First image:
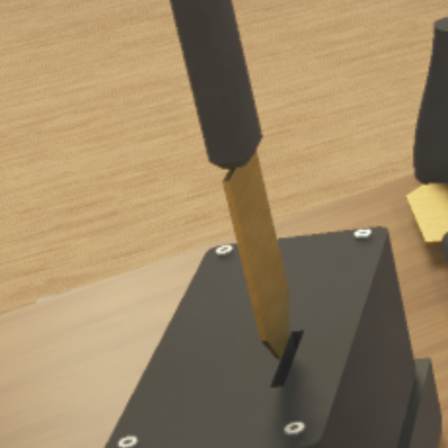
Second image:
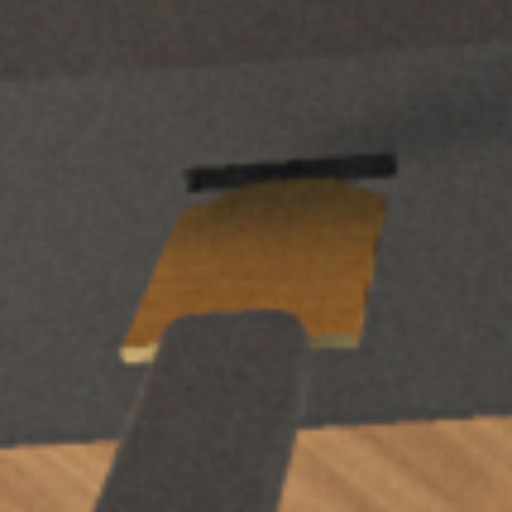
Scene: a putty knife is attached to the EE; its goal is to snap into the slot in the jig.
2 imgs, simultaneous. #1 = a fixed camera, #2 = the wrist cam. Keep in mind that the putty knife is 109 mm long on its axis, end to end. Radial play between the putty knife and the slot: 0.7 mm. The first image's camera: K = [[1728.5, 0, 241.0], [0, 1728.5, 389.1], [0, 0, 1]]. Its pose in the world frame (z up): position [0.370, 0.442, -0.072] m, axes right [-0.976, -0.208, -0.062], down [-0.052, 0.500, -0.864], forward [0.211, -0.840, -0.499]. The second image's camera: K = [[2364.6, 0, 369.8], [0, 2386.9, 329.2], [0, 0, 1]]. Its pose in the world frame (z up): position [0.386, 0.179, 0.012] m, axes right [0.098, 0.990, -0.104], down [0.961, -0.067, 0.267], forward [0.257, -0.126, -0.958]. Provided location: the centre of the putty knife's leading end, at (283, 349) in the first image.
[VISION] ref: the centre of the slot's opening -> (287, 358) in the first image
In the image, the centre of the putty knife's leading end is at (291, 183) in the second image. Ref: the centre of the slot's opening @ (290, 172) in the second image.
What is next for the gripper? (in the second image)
It's lined up and straight, so slide it straight in.
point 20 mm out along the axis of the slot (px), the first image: (266, 271)
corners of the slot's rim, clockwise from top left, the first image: (291, 331), (304, 330), (283, 386), (269, 387)
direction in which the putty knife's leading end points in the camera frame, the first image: [0.22, 0.86, 0.46]
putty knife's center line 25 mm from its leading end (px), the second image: (262, 273)
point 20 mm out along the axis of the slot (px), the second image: (267, 242)
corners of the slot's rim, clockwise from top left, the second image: (183, 168), (395, 152), (398, 176), (187, 193)
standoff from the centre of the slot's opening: 2.4 mm
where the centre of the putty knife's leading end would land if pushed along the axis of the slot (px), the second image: (294, 175)
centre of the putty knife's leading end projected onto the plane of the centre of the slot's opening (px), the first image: (285, 359)
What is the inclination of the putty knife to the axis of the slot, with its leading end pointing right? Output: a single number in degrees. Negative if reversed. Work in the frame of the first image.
0
